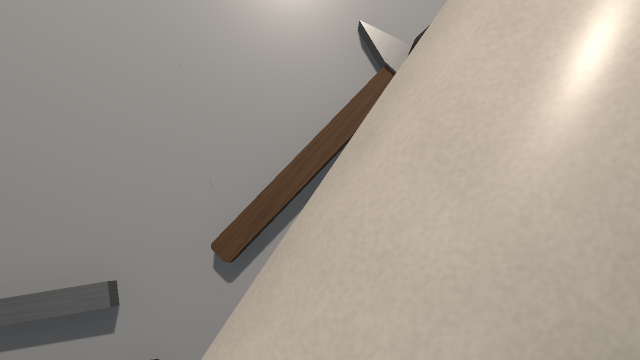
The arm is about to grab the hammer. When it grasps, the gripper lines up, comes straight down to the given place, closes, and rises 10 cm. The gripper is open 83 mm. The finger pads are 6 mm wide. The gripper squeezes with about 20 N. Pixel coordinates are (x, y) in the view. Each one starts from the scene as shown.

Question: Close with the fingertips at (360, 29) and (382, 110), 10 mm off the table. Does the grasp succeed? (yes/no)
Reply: no

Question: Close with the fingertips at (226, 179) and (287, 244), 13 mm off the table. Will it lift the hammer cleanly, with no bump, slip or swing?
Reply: No

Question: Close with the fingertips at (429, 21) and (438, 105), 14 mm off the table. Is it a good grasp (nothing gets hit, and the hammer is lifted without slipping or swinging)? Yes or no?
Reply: No
